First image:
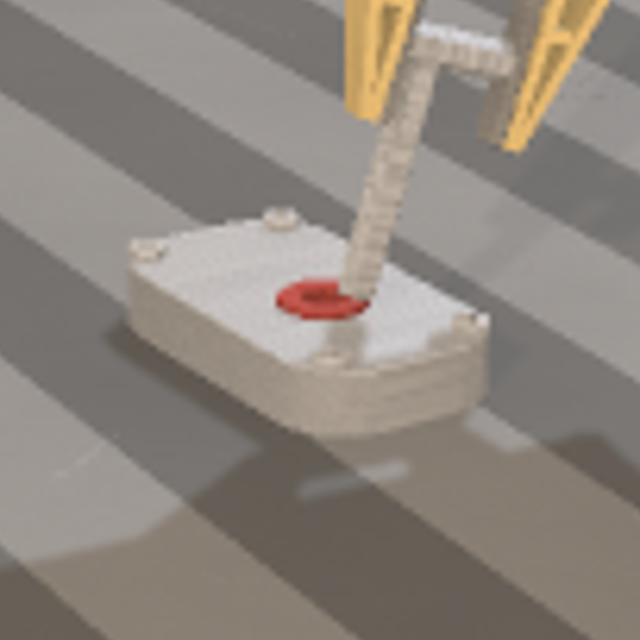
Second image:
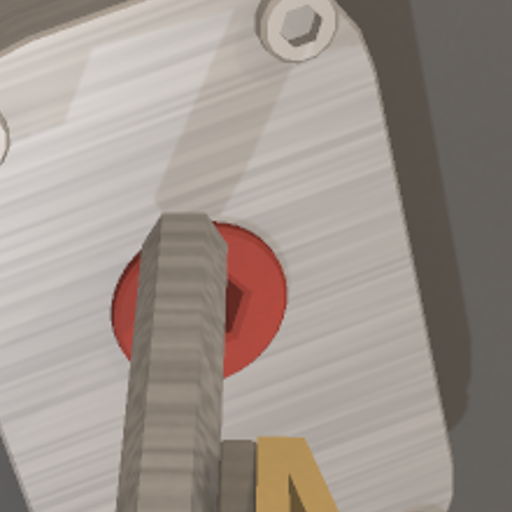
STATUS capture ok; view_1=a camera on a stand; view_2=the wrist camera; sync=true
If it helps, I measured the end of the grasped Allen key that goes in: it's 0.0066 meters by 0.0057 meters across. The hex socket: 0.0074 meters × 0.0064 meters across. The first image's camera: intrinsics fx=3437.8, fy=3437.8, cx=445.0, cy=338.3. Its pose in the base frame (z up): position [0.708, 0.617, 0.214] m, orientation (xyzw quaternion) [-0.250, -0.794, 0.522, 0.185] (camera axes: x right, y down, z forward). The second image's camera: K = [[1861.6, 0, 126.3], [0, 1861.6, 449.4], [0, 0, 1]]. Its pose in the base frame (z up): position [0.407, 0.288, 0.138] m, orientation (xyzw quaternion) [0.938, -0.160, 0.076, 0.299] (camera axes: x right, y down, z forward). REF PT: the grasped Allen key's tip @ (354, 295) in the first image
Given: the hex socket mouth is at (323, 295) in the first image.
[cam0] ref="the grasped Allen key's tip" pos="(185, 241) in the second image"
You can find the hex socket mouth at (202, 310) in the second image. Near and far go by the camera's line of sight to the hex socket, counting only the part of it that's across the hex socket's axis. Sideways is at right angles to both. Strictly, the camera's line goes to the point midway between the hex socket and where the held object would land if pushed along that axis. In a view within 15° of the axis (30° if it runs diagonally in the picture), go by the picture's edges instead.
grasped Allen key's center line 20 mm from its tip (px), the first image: (389, 172)
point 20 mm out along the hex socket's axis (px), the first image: (325, 175)
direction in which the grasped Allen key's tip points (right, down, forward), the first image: [-0.27, 0.94, 0.19]
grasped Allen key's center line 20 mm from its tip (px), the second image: (174, 399)
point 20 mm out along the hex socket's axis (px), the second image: (278, 443)
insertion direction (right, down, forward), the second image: [-0.24, -0.54, 0.81]
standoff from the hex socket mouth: 3 mm
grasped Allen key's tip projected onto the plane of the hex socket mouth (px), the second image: (175, 226)
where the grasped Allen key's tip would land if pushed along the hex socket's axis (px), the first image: (354, 311)
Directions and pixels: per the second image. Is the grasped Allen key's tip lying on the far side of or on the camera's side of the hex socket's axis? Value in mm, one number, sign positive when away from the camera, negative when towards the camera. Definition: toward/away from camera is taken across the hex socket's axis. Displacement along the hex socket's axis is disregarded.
-8
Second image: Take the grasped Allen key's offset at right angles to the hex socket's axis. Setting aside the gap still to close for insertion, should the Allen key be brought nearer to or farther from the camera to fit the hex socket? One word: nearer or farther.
farther
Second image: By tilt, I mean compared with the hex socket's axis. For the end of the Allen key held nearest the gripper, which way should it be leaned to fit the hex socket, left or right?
right
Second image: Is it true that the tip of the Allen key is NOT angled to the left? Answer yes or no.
yes
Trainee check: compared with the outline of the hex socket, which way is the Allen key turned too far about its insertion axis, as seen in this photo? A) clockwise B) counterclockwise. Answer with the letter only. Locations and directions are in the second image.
A
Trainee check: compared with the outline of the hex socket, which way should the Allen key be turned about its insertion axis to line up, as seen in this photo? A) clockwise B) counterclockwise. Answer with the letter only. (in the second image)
B
